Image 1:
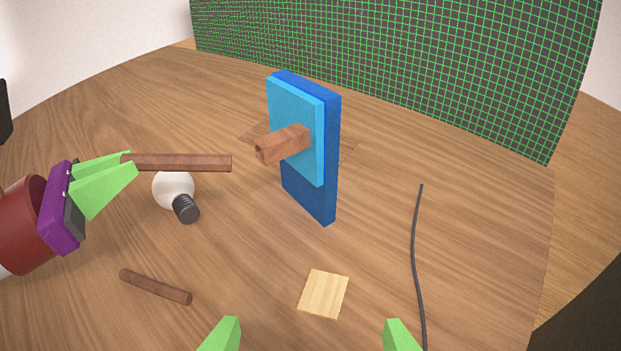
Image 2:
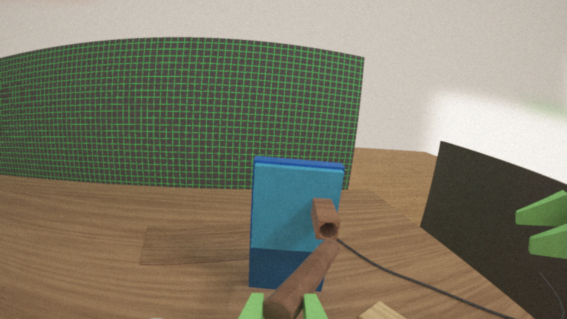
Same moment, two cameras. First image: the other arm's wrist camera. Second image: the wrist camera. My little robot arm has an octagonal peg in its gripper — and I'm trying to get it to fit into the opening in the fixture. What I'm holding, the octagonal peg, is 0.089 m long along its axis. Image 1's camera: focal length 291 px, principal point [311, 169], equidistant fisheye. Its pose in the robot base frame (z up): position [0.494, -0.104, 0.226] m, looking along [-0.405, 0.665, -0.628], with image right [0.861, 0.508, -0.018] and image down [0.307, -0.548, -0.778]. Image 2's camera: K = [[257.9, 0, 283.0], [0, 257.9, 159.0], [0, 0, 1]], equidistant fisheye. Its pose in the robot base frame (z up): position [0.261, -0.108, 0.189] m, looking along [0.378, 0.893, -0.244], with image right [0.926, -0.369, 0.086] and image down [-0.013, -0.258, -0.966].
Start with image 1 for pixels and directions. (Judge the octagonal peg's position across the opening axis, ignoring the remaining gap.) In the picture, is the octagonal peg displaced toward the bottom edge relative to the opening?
No
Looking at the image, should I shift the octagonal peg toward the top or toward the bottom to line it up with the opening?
Shift it toward the bottom of the image.
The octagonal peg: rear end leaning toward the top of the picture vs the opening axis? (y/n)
yes
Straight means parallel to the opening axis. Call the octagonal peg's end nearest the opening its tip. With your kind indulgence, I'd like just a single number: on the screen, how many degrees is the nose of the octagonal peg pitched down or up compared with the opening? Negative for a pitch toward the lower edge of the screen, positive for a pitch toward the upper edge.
-24.2°
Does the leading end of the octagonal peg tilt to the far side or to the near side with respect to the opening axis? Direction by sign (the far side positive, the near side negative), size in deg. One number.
-12.0
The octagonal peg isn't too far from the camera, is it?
Yes, it is.
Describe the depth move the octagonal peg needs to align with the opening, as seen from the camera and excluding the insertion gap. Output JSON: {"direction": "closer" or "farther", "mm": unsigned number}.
{"direction": "closer", "mm": 1.7}
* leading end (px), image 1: [231, 163]
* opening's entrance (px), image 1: [259, 153]
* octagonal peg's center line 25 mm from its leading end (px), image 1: [199, 163]
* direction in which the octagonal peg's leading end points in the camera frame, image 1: [0.95, 0.01, 0.30]
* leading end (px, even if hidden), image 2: [330, 247]
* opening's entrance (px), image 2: [328, 230]
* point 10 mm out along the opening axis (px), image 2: [330, 237]
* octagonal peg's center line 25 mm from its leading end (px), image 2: [320, 259]
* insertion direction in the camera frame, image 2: [0.01, -0.24, 0.97]
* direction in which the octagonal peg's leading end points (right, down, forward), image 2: [0.39, 0.02, 0.92]
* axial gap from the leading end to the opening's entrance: 23.5 mm
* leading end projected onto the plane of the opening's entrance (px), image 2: [325, 230]
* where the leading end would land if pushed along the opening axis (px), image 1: [258, 152]
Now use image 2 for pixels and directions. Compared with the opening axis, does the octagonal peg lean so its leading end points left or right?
right
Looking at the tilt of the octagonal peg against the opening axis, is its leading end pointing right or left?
right
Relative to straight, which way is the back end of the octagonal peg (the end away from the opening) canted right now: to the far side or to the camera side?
Camera side
